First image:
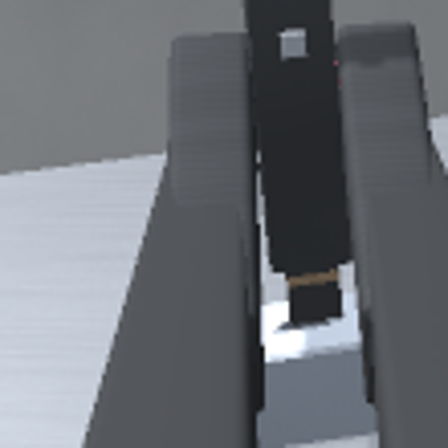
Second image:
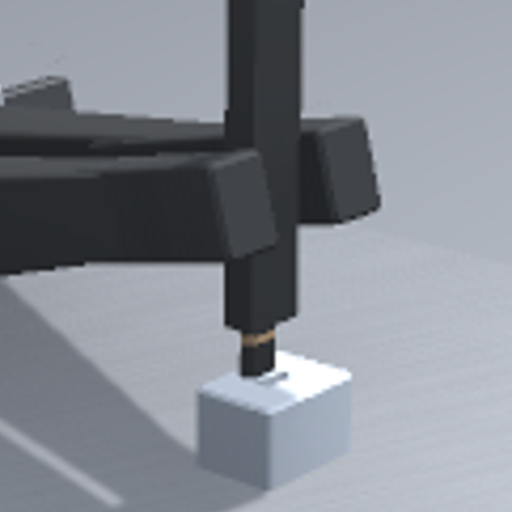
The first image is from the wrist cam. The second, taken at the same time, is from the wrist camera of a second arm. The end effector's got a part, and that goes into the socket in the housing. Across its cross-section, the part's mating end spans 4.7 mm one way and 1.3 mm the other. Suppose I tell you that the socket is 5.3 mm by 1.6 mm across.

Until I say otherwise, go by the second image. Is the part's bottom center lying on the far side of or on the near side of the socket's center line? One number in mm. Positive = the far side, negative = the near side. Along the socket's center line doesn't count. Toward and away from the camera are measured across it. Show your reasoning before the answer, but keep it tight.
The second image: bottom at [259, 373], socket at [274, 379]
The first image: bottom at [316, 319], socket at [302, 324]
Let g be the gap along the axis, d the offset away from the second image's camera, and s the offset to the right in the second image
s ≈ -1.5 mm
In the second image it looks 0.6 mm out along the axis: 0.93 g + 0.38 d = 0.6
In the first image it looks 1.3 mm across the axis (right is positive): -0.72 d - 0.7 s = 1.3
Solving: g = 0.8 mm, d = -0.3 mm
Answer: -0.3
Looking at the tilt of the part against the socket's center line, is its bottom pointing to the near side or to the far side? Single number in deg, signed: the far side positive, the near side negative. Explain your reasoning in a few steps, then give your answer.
If it were straight, the part would be seen about 68° from end-on
It's seen about 68° from end-on
Its top leans 68 - 68 = 0°
Answer: 0
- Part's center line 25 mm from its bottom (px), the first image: [291, 48]
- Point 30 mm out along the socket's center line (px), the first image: [272, 1]
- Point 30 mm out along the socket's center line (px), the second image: [275, 92]
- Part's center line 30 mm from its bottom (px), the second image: [263, 86]
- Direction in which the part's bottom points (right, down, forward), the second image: [0.03, 0.93, 0.36]
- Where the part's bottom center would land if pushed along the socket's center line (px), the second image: [259, 380]
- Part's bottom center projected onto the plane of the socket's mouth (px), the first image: [317, 327]
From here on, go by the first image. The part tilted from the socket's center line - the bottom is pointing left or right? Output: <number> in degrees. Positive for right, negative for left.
0
